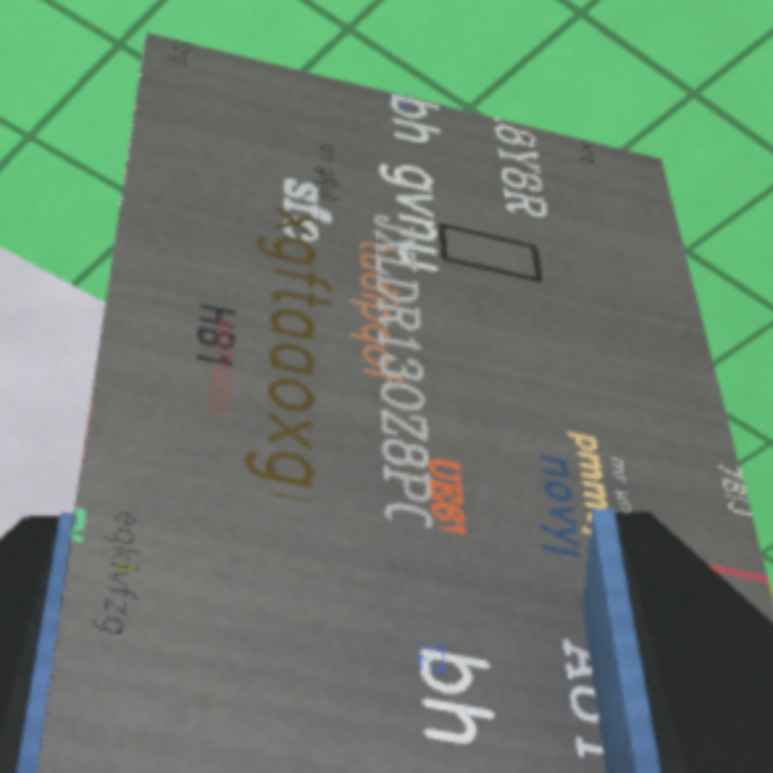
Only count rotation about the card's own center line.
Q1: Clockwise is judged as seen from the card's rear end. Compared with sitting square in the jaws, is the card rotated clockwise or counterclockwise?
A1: Clockwise
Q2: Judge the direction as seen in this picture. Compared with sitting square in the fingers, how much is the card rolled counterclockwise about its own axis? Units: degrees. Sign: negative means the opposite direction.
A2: -16.8
